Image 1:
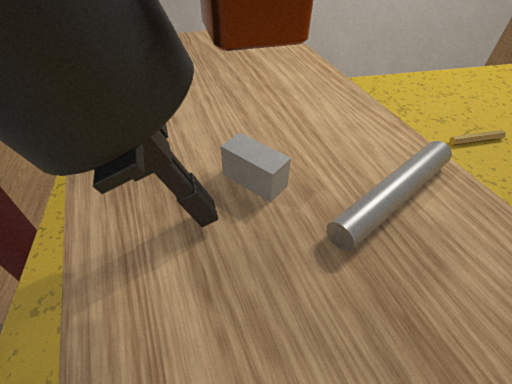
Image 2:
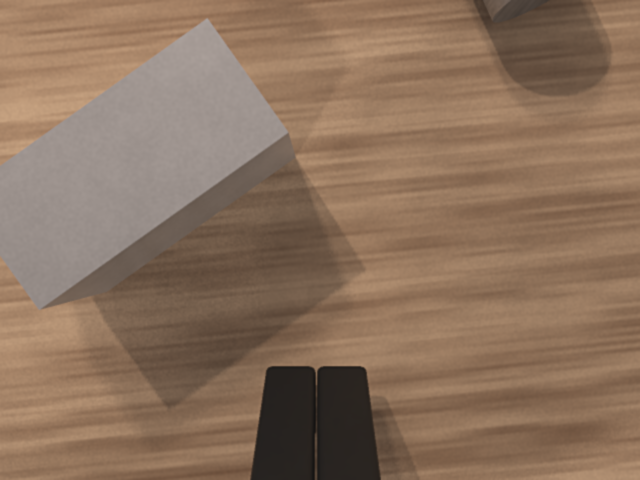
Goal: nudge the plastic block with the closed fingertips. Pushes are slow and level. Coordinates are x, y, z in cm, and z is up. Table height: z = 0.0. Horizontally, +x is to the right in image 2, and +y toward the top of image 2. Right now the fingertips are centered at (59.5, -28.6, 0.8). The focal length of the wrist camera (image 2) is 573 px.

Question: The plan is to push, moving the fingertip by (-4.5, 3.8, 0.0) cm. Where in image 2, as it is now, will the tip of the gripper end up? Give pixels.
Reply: (90, 204)

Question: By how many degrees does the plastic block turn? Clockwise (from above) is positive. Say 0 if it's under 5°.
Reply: 43
